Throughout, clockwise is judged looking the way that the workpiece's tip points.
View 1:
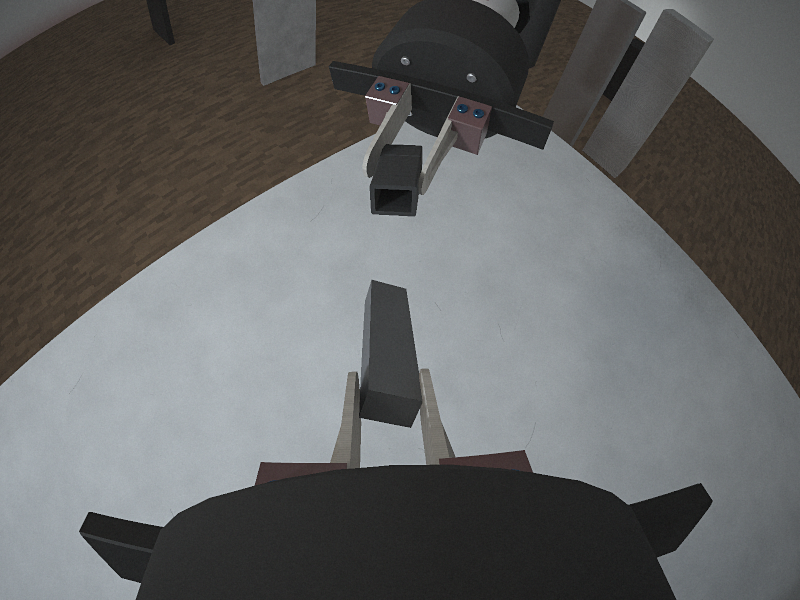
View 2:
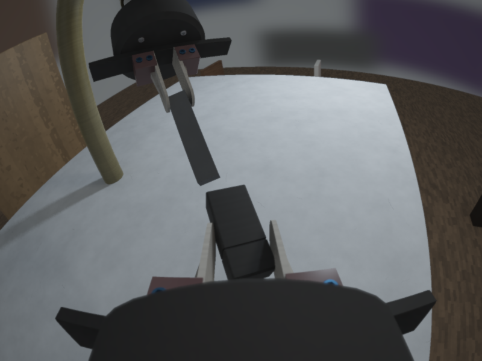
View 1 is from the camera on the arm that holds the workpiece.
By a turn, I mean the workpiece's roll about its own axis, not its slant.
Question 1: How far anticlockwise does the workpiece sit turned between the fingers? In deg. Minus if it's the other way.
-19
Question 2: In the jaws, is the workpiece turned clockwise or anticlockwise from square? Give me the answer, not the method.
clockwise
